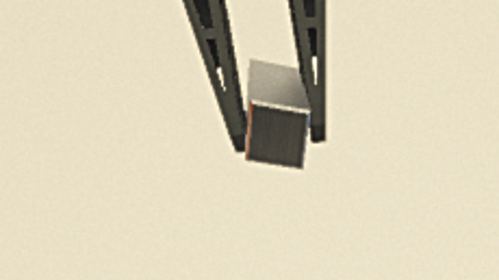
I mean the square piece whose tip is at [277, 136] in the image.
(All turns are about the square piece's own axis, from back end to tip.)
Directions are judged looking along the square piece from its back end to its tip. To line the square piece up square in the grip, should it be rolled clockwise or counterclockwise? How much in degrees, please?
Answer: 17 deg clockwise

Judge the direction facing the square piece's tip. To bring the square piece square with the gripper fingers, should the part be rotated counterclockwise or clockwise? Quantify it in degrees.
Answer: 17 deg counterclockwise
